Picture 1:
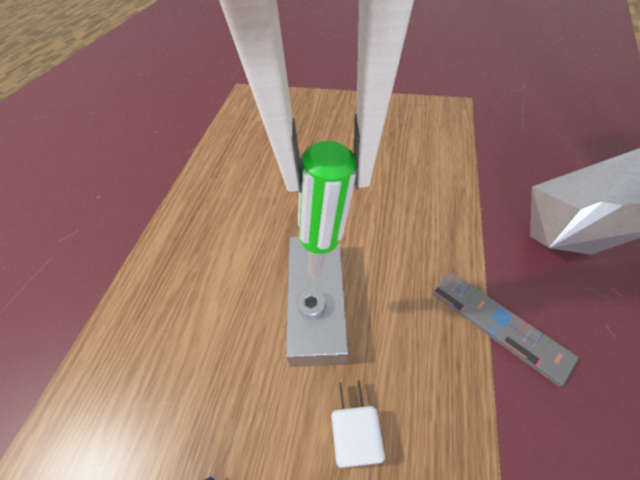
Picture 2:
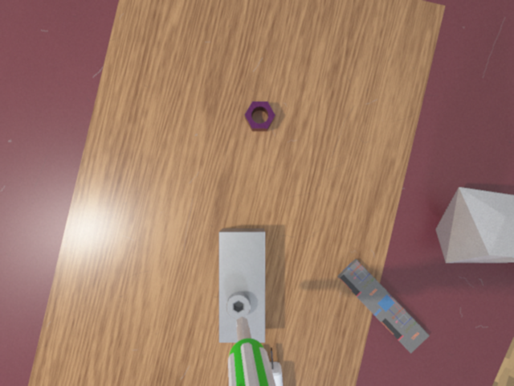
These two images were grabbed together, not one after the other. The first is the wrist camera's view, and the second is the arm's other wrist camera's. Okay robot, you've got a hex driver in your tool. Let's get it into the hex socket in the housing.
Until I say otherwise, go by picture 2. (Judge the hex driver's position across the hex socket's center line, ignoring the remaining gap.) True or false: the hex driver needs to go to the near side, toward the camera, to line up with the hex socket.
False
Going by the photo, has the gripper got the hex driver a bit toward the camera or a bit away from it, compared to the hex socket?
A bit toward the camera, 3.4 mm.
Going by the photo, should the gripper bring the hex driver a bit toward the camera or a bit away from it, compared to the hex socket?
A bit away from the camera, 3.4 mm.
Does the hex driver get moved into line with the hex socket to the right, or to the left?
left
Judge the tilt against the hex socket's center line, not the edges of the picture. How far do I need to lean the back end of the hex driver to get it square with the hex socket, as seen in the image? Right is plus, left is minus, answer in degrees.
-8°
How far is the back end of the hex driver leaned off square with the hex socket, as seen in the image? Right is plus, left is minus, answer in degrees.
8°
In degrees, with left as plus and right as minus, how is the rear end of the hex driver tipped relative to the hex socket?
-8°
